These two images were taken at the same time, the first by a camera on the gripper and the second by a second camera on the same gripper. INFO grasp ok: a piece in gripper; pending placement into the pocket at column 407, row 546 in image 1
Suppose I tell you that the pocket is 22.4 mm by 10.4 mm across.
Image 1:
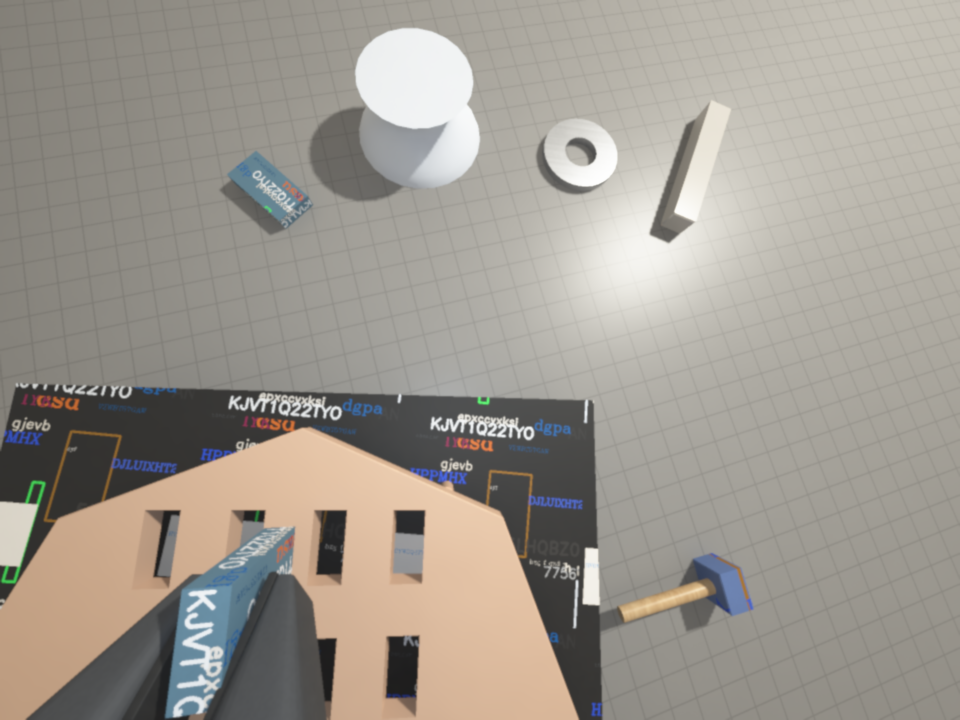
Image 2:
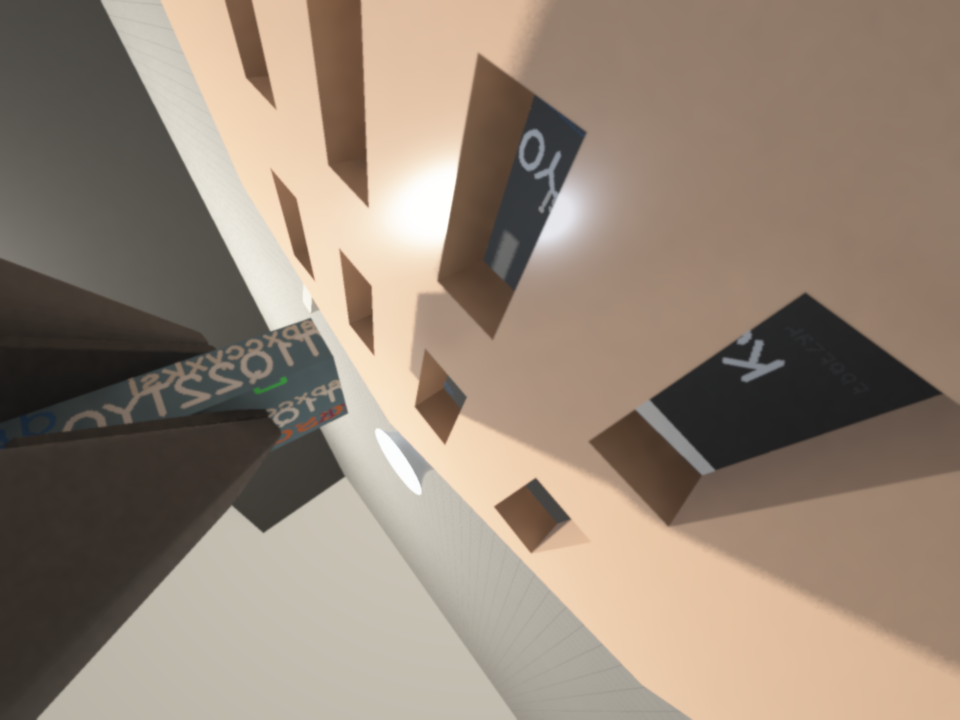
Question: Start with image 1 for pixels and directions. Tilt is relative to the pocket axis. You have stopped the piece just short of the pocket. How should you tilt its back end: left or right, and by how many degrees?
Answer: Left, 6°
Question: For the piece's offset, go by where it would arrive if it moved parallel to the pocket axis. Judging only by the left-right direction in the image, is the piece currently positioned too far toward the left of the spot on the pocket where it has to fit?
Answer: Yes
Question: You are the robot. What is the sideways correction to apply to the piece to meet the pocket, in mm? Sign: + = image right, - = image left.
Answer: +35 mm
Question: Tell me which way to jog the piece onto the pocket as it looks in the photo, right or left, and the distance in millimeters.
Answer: Right, 35 millimeters
